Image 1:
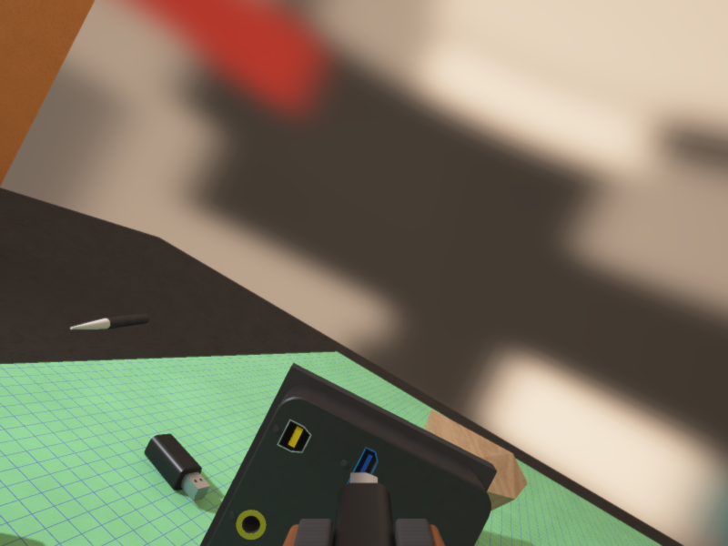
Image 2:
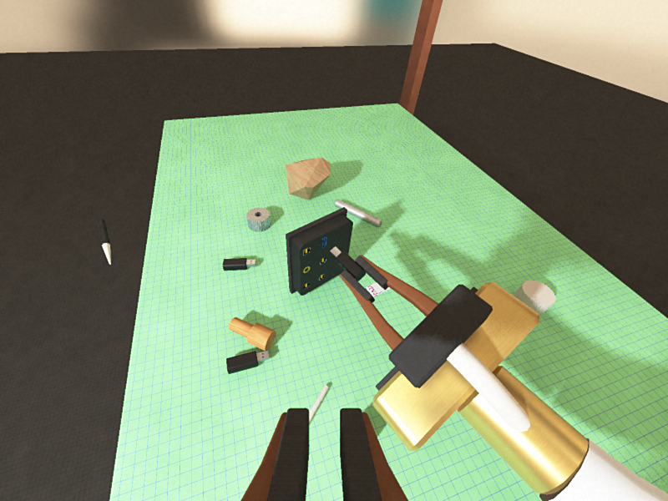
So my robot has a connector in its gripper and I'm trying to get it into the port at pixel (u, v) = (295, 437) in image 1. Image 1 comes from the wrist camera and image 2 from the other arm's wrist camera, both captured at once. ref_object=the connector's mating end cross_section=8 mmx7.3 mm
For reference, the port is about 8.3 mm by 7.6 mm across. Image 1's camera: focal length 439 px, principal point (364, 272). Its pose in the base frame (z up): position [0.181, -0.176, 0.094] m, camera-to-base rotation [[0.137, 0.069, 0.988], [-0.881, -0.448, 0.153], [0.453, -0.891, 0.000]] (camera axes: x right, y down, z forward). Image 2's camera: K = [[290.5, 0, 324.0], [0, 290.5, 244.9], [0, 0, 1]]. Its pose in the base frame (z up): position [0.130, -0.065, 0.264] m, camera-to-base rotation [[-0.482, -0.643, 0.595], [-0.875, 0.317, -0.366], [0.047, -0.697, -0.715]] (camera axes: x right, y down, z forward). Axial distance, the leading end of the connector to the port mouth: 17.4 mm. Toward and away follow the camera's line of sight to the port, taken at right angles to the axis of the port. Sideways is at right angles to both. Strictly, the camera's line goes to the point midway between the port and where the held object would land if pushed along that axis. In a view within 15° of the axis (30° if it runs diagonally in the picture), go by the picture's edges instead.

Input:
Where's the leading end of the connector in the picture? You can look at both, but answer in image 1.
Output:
(364, 487)
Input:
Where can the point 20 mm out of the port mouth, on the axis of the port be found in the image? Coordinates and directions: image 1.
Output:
(283, 466)
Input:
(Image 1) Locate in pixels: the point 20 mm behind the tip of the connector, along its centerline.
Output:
(364, 529)
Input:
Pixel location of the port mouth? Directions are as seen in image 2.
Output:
(306, 251)
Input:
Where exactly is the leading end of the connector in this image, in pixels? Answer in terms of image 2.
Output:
(333, 250)
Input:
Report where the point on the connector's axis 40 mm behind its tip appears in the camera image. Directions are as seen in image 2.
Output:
(359, 274)
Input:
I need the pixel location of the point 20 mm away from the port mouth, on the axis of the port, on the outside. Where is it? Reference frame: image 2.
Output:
(318, 263)
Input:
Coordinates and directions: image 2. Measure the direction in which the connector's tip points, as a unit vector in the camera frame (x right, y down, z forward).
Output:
[-0.61, -0.59, 0.53]
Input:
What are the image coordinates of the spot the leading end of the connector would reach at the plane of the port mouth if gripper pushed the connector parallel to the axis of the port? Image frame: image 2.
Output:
(323, 240)
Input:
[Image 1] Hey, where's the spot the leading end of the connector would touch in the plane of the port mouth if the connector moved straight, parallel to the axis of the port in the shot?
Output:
(364, 459)
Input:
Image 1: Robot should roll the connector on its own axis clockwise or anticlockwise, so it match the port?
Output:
clockwise
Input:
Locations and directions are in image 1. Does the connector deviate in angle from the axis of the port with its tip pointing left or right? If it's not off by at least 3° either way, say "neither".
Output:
neither
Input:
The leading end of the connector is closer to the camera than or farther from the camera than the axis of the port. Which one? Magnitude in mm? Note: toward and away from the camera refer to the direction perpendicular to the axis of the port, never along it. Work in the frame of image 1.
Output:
farther, 2.6 mm
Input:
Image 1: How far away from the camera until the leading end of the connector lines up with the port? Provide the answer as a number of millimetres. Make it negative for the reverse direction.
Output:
-2.6
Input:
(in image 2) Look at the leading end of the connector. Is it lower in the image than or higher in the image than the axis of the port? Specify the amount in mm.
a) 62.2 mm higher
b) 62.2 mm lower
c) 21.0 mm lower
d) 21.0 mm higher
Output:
d
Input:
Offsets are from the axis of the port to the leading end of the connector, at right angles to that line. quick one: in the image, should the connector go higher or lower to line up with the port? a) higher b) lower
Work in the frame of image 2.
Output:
b
